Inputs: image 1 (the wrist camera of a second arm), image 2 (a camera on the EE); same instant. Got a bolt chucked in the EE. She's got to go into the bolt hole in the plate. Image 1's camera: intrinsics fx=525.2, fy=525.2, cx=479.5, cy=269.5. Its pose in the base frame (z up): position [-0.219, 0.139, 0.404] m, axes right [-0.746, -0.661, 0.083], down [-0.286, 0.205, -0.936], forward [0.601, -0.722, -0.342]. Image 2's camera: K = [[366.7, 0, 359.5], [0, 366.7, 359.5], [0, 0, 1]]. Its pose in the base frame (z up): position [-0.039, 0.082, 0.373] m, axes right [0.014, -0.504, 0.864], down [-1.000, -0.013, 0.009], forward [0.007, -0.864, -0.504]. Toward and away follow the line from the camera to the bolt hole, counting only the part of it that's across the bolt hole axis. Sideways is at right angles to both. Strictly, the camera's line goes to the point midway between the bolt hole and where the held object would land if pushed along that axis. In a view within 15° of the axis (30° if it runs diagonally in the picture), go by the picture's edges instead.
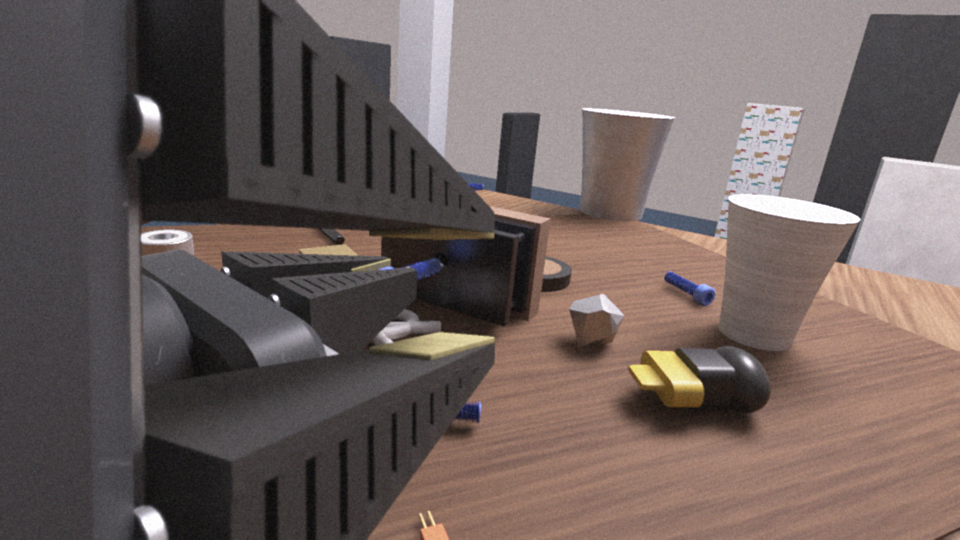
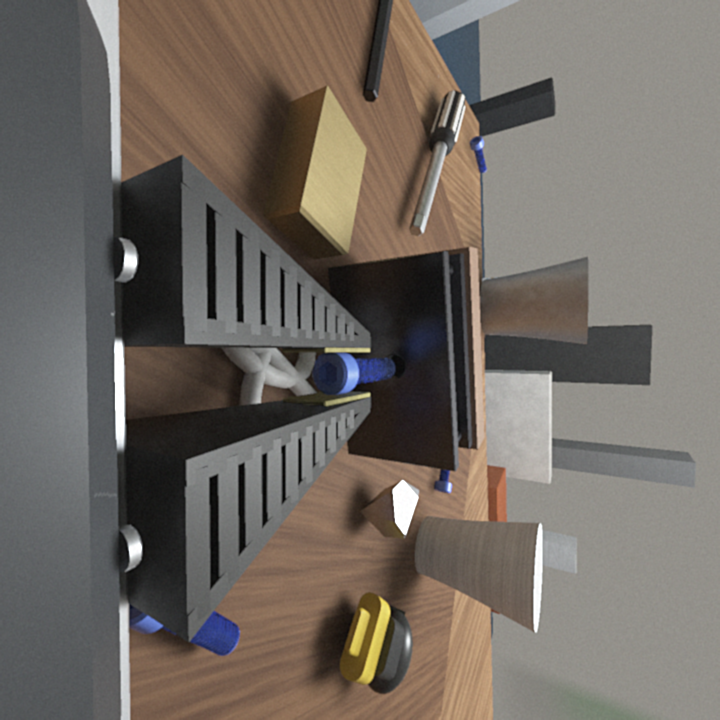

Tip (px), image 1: (435, 265)
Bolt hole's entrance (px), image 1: (440, 261)
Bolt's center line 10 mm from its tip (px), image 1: (421, 270)
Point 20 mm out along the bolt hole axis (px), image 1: (418, 271)
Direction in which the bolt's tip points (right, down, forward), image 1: [0.64, -0.22, 0.74]
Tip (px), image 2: (385, 368)
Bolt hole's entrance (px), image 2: (394, 366)
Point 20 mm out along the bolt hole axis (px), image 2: (369, 379)
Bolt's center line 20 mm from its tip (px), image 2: (357, 371)
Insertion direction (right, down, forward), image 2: [0.49, -0.21, 0.84]
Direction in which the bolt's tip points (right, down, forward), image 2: [0.51, -0.02, 0.86]
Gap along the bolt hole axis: 4.5 mm
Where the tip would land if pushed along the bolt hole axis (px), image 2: (391, 365)
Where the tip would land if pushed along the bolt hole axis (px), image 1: (440, 263)

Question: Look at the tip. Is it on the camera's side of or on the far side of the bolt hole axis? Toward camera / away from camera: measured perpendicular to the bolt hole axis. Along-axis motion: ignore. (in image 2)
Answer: Far side

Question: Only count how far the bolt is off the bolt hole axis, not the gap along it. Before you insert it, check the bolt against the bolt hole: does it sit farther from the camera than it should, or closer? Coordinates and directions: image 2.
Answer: Farther

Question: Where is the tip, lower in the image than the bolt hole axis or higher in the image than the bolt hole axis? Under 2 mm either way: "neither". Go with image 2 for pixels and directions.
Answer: neither

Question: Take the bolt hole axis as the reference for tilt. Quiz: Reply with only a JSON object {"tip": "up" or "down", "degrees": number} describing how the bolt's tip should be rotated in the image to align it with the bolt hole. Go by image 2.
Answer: {"tip": "up", "degrees": 10}

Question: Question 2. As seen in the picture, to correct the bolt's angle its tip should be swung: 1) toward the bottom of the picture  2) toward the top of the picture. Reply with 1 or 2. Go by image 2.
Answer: 2

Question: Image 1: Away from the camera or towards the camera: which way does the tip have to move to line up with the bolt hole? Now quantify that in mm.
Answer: 0.9 mm towards

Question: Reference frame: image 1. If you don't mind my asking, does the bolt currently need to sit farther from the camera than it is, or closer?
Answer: closer
